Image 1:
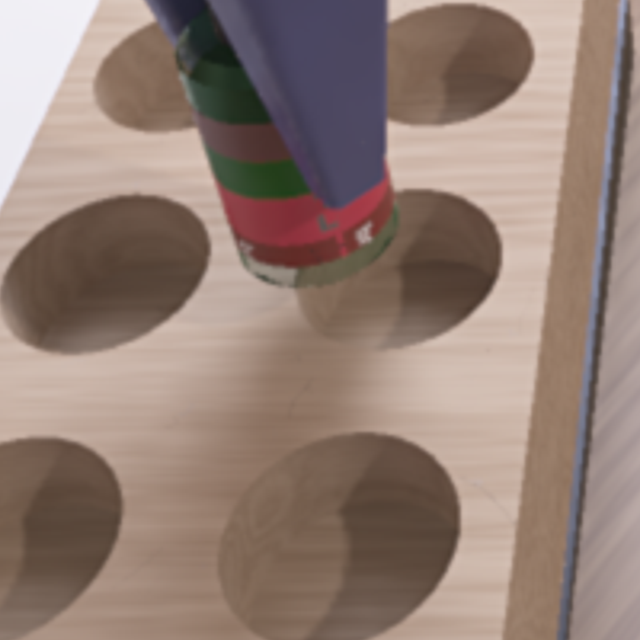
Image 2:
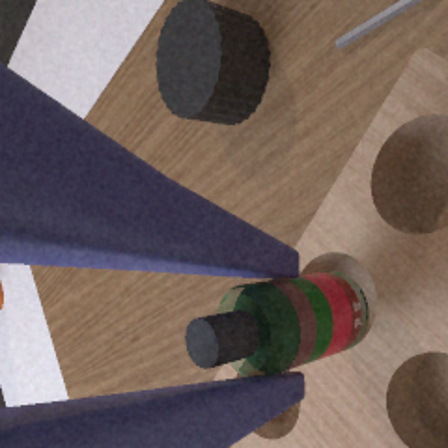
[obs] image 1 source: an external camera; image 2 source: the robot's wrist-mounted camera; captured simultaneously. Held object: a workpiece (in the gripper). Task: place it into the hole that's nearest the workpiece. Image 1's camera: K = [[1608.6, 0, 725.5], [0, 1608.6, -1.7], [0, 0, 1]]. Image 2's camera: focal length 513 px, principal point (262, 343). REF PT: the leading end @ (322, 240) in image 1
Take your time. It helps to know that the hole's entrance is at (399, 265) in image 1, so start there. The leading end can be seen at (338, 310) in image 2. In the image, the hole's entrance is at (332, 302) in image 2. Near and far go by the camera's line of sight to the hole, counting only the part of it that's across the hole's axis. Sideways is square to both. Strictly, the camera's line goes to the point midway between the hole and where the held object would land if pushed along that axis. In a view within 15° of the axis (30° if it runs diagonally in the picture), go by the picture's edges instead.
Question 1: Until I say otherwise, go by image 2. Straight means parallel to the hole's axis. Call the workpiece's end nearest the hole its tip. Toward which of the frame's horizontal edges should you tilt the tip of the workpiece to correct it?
Toward the bottom edge
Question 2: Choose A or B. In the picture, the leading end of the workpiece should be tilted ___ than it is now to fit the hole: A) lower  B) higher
A
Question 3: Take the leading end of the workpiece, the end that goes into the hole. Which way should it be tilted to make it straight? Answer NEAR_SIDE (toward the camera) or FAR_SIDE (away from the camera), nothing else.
FAR_SIDE
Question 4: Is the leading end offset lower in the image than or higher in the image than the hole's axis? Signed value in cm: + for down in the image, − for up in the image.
0.3
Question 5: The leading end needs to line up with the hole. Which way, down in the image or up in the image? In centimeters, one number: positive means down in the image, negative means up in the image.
-0.3
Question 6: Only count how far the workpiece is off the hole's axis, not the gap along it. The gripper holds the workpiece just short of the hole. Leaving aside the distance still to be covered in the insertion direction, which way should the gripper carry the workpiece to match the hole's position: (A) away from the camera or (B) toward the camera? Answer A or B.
A
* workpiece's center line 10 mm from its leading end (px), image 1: (306, 187)
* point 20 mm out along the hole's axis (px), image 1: (373, 171)
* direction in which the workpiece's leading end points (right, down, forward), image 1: [0.06, 0.82, 0.57]
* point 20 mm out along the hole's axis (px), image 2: (292, 305)
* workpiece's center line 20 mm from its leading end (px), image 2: (292, 321)
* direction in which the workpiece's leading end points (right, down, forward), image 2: [0.69, -0.19, 0.70]
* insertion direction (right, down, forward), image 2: [0.66, -0.10, 0.74]
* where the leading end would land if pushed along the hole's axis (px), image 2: (358, 308)
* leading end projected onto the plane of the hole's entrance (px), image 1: (337, 290)
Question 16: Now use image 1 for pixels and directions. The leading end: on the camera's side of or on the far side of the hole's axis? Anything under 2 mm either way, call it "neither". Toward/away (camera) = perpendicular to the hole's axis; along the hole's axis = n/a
neither
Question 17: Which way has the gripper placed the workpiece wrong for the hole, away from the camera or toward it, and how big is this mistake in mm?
Toward the camera, 1 mm.
